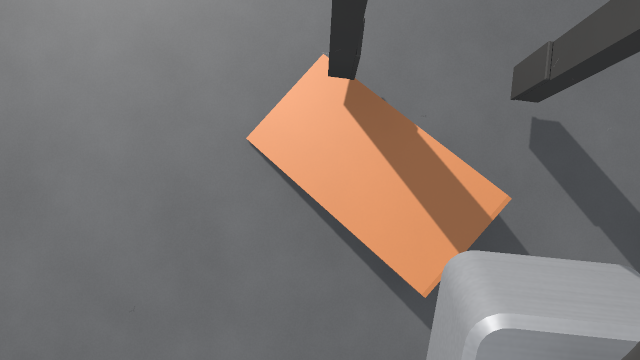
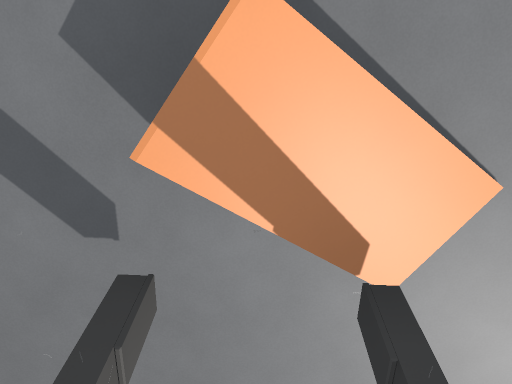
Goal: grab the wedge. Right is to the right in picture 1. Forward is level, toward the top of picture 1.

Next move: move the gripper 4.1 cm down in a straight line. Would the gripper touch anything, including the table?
Yes
